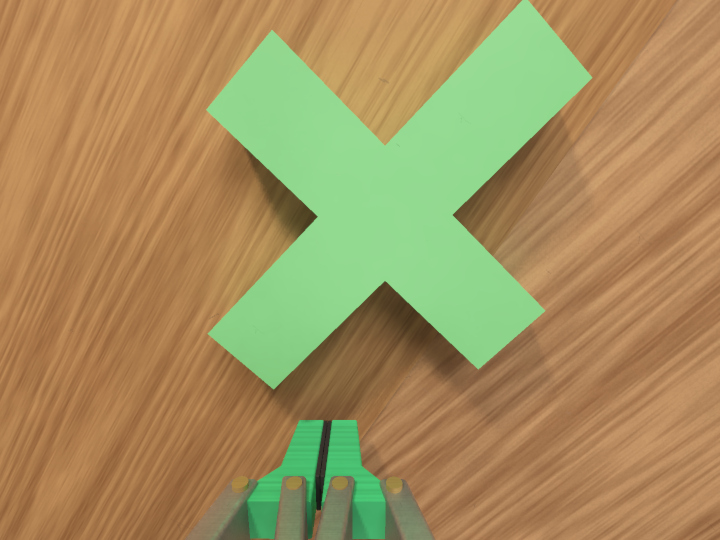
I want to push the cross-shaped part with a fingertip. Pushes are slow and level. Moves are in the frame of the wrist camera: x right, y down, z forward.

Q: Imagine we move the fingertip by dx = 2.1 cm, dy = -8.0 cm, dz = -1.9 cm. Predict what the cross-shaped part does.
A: It slides along with almost no turn.

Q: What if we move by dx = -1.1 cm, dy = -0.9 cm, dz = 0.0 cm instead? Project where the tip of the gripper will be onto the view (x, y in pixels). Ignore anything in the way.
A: [298, 409]
